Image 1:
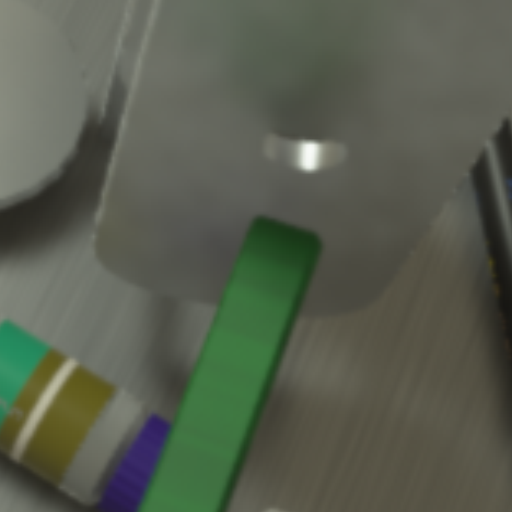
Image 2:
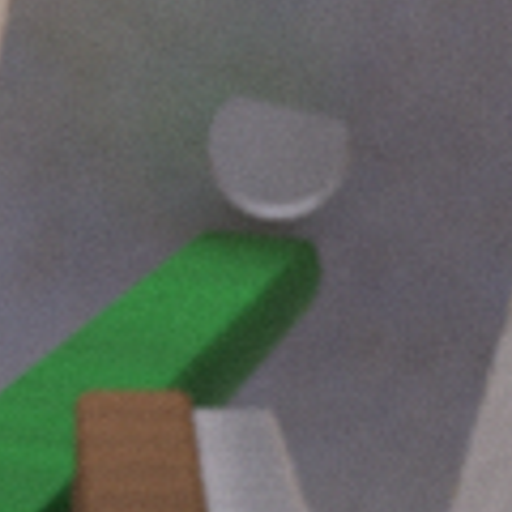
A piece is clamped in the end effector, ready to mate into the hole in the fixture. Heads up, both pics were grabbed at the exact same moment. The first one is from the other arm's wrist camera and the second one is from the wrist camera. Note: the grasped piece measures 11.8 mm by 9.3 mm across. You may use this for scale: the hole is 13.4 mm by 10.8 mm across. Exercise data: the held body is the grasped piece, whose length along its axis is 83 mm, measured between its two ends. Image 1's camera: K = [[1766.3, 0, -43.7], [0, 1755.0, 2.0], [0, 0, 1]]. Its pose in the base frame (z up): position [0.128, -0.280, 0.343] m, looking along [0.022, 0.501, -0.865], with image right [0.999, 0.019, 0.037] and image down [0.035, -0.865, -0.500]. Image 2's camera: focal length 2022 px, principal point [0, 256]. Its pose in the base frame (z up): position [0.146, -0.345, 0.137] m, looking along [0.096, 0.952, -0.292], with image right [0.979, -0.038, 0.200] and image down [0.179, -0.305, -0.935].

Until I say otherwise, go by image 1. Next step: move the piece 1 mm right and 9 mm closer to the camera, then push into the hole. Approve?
Not yet. Swing the piece's back end 13.2° right and 2.3° farther from the camera, pivoting on its leading end. Twist it 10.8° clockwise, as seen from its back end. Then make that move, and slide it straight in.
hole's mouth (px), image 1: [303, 149]
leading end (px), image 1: [288, 231]
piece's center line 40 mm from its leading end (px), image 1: [202, 460]
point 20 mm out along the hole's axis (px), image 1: [292, 267]
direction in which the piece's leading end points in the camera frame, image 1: [0.40, -0.78, 0.47]
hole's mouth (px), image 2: [278, 149]
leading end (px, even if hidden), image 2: [258, 268]
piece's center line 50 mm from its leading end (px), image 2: [92, 425]
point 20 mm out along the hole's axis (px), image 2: [280, 202]
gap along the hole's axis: 10 mm
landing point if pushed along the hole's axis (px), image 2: [258, 238]
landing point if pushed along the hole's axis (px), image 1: [294, 173]
